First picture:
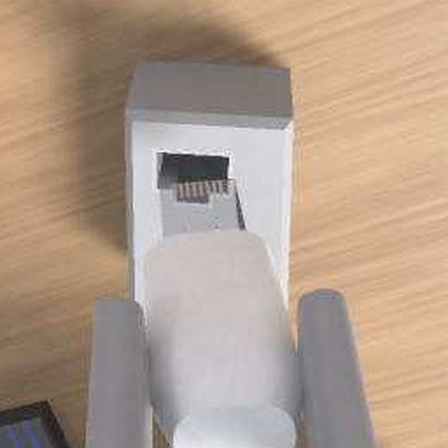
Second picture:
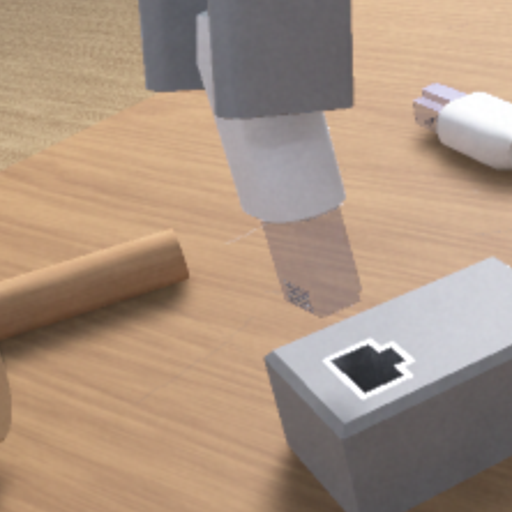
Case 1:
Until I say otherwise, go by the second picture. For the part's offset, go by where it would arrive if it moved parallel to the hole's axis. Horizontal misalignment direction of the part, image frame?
left
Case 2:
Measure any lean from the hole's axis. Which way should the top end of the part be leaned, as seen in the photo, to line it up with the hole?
Right
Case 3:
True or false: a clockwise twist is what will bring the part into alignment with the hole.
True
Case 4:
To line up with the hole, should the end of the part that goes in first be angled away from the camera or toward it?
away
